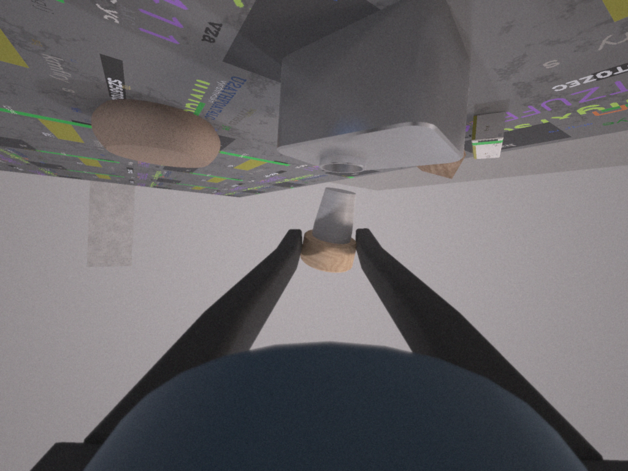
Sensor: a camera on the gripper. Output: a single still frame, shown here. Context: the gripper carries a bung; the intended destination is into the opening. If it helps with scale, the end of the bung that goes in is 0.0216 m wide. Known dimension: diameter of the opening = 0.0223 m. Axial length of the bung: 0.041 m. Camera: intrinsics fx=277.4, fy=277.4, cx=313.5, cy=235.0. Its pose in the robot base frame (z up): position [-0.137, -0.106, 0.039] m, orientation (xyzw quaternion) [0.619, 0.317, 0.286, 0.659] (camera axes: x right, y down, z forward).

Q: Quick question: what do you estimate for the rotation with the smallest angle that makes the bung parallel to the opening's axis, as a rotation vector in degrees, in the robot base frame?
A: [-14, -7, 0]
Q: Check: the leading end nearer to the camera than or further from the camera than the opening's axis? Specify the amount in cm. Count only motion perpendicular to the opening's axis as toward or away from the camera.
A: Can't tell exactly from this view: probably between 1.10 cm nearer and 0.00 cm. A closer look or another angle would help.
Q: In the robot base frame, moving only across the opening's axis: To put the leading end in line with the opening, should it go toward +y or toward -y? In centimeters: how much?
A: -y, 0.21 cm
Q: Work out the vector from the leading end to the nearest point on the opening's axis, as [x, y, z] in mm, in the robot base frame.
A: [3.0, -2.1, 0.0]
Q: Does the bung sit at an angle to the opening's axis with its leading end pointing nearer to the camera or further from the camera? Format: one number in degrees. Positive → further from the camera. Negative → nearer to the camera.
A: -14
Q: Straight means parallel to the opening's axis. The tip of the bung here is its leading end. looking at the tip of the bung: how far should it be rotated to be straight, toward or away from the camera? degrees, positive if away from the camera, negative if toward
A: +14°
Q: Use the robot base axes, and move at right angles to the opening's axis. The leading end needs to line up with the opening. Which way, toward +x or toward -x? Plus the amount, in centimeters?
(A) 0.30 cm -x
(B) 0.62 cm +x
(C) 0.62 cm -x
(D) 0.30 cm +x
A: D
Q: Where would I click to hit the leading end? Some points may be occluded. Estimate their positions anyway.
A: (340, 190)
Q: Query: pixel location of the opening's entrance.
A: (342, 168)
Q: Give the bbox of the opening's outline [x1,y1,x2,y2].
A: [321, 163, 362, 172]
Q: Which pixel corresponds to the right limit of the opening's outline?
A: (362, 169)
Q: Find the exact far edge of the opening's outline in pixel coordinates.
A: (342, 172)
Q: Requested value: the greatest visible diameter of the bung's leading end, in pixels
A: 31 px
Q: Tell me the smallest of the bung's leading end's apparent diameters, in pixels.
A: 3 px
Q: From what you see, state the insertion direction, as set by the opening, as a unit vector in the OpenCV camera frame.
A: [0.06, -1.00, -0.03]
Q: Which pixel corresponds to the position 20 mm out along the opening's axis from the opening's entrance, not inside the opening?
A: (339, 205)
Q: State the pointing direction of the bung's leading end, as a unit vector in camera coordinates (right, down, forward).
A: [0.18, -0.94, -0.28]
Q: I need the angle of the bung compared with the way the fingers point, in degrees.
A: 88°
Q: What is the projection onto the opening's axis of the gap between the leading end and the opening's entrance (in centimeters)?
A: 1.26 cm
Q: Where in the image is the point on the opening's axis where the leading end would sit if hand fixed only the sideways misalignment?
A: (340, 191)
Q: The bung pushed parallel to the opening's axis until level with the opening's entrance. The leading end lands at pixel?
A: (342, 167)
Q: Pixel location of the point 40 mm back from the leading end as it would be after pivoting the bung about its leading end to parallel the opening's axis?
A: (335, 265)
